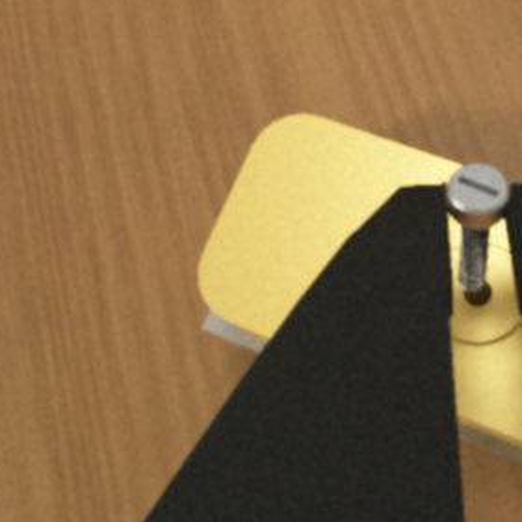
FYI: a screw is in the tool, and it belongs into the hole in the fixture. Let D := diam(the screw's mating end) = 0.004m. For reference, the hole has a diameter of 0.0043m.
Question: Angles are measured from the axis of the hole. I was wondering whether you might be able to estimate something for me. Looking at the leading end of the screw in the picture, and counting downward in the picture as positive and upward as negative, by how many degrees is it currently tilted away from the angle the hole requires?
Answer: +17°

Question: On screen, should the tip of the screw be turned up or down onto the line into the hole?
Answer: up

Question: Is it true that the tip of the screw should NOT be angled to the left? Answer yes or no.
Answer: yes

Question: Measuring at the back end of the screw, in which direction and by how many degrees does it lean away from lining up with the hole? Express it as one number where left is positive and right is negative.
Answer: -8°

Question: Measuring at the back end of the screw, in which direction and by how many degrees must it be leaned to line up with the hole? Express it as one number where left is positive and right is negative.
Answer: +8°
